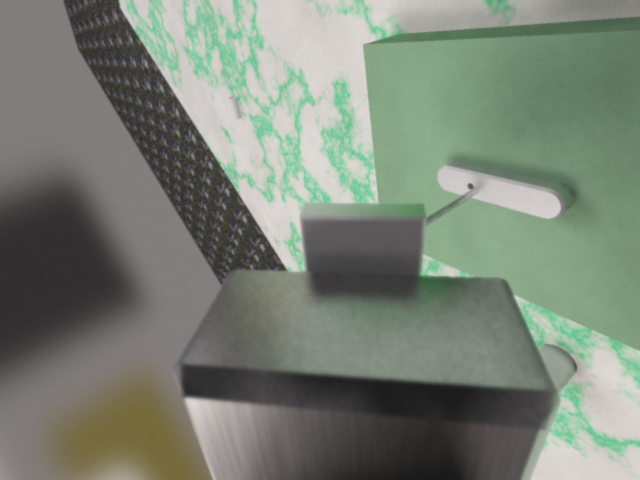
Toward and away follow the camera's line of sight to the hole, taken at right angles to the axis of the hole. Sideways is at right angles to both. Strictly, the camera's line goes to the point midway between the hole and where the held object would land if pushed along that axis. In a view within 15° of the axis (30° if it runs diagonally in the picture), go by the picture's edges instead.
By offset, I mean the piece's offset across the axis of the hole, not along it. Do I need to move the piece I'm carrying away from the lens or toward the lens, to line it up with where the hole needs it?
I need to move it away from the lens.

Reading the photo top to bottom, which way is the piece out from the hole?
Toward the bottom

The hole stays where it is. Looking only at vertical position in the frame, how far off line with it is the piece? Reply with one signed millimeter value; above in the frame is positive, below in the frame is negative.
-3.0 mm

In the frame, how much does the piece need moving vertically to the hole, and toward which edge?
3.0 mm, toward the top edge
